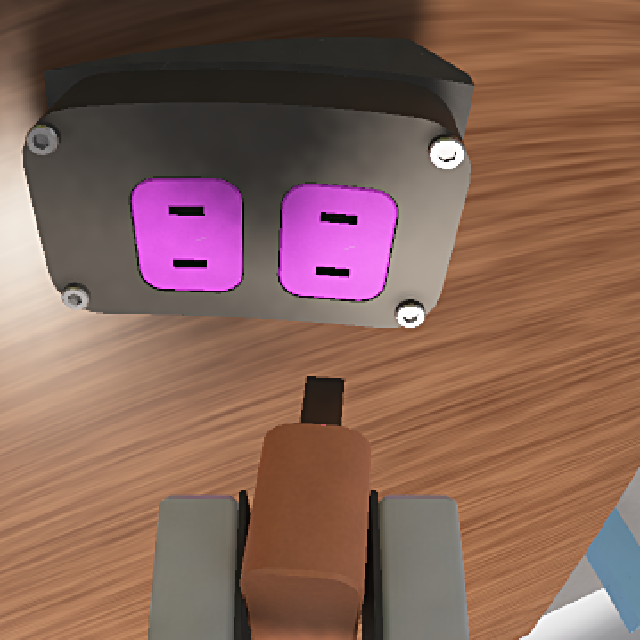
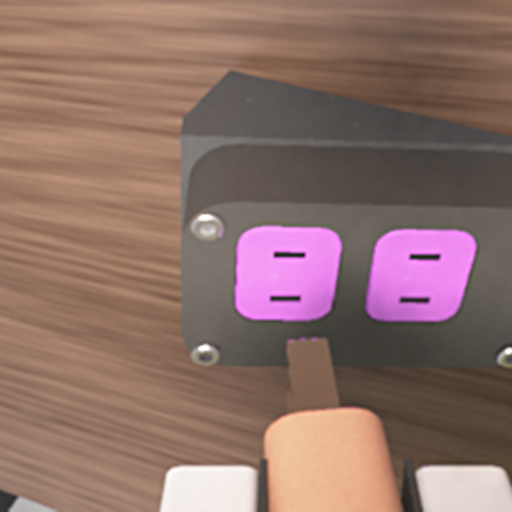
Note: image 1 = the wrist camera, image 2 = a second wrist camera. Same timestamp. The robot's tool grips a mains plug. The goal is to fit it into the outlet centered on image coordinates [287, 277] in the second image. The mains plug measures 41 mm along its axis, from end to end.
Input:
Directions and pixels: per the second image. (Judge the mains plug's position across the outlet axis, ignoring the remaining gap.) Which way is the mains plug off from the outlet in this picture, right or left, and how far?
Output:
Right, 1.9 mm
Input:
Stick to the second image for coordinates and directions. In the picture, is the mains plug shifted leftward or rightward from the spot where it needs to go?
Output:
It's shifted rightward.
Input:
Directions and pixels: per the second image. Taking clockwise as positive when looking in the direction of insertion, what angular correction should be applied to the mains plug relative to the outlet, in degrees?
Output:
4°
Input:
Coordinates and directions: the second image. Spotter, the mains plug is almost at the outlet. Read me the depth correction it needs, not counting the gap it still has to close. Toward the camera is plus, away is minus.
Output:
-12.1 mm
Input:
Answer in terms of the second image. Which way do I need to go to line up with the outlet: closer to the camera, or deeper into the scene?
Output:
Deeper into the scene.
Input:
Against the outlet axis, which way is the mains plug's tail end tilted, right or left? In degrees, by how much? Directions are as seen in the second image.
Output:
Right, 3°
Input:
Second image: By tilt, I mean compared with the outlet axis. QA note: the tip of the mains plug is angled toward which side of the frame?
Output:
Left
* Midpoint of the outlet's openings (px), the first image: (335, 245)
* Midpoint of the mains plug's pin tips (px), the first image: (324, 405)
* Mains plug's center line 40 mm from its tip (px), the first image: (302, 619)
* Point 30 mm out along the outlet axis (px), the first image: (333, 346)
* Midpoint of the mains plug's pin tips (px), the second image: (305, 367)
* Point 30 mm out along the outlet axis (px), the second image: (297, 406)
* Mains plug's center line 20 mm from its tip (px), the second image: (324, 495)
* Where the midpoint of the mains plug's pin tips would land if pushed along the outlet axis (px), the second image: (293, 233)
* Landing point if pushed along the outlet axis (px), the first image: (328, 294)
